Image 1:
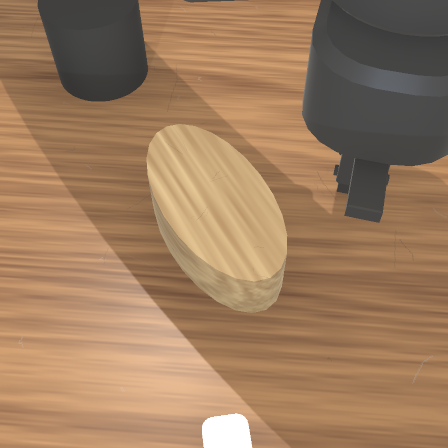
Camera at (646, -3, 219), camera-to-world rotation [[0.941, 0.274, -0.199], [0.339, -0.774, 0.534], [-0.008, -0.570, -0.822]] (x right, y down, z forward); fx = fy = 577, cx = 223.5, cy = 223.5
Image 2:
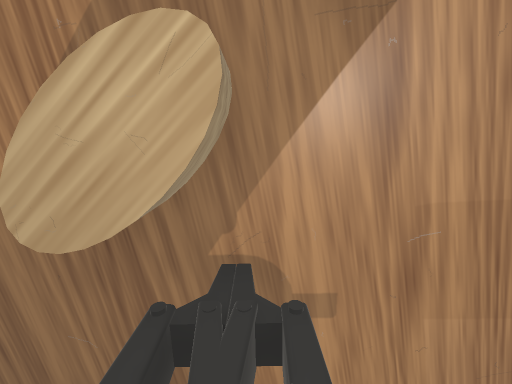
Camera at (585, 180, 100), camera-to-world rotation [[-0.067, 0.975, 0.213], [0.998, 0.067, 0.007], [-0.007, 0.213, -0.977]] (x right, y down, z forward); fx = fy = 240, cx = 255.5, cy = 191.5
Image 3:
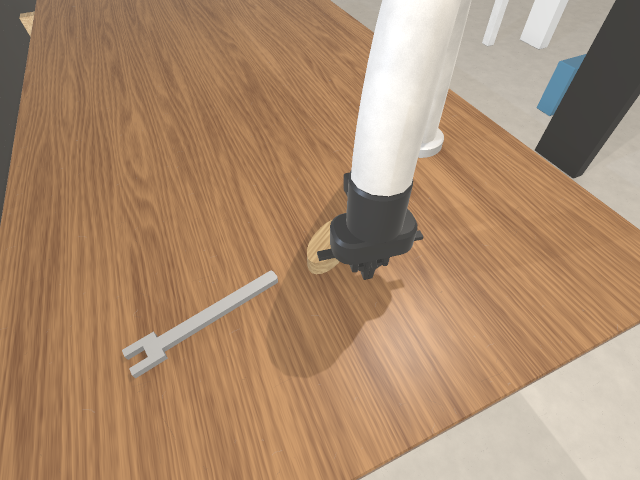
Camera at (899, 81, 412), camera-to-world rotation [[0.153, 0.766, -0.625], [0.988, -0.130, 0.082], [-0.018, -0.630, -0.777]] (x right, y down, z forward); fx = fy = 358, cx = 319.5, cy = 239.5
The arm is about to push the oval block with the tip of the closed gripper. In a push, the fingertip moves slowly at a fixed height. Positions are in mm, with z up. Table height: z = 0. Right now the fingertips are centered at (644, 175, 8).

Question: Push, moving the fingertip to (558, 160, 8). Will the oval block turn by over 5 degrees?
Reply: Yes.

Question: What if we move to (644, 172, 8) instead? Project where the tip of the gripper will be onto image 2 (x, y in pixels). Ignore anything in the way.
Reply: (227, 278)

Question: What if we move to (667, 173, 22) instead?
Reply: (224, 352)
